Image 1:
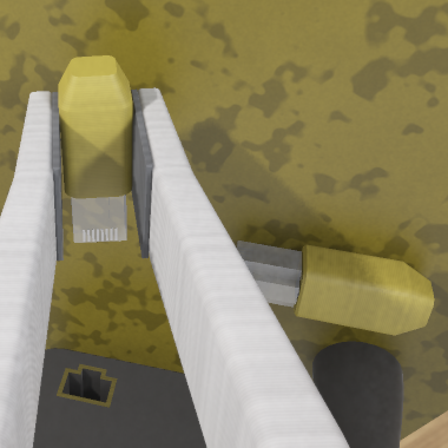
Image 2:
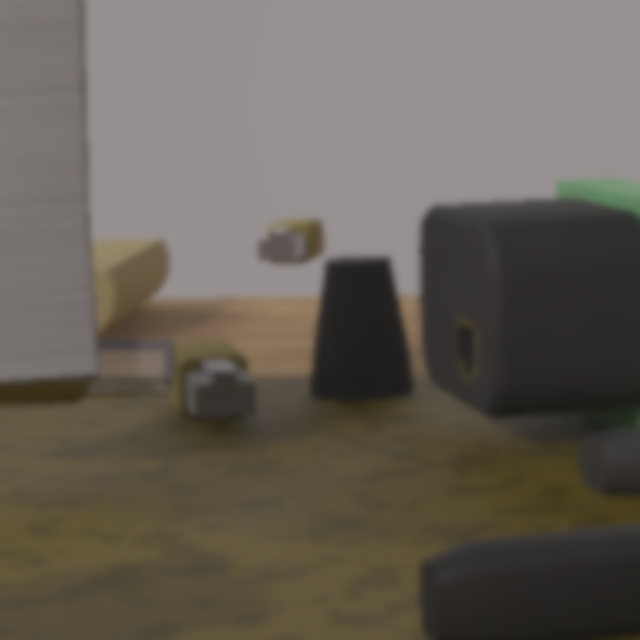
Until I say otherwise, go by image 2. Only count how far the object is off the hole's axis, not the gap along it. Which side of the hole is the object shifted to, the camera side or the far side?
The far side, 3.3 mm.
